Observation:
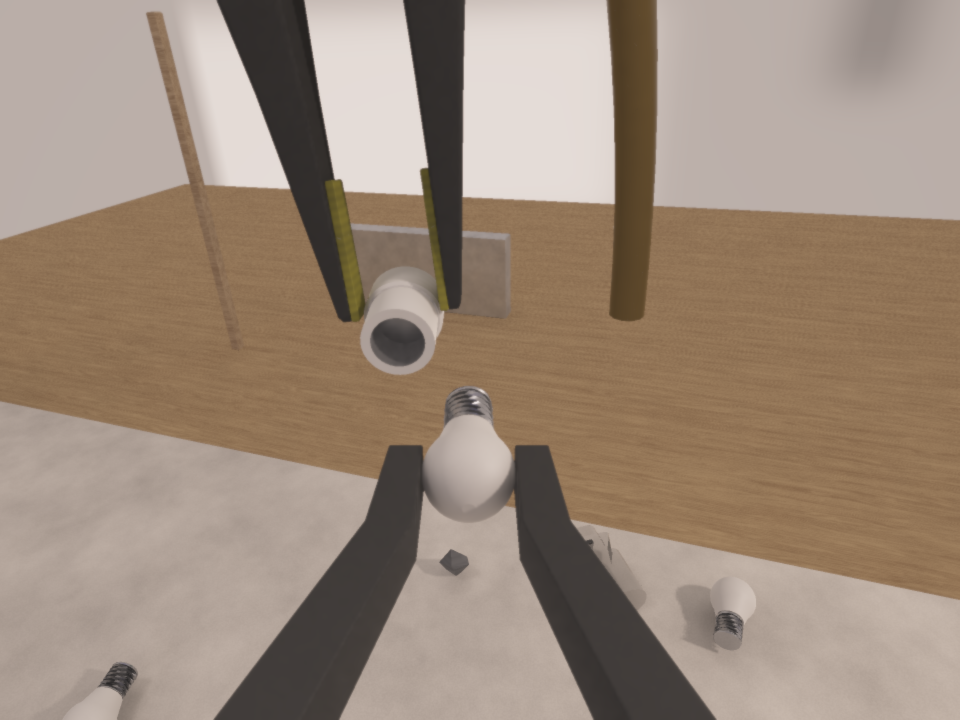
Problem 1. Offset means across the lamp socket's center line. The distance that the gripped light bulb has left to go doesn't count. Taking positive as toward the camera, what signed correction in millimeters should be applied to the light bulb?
+16 mm
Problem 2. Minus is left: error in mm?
22 mm
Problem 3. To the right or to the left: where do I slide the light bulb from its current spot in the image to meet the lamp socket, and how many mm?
To the left, 22 mm
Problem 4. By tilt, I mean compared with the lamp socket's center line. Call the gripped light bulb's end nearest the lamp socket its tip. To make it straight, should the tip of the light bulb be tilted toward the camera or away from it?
The tip should be tilted 2.7° away from the camera.
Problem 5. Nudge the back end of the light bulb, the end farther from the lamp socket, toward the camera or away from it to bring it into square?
Toward the camera
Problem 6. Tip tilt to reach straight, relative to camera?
2.7° away from the camera.
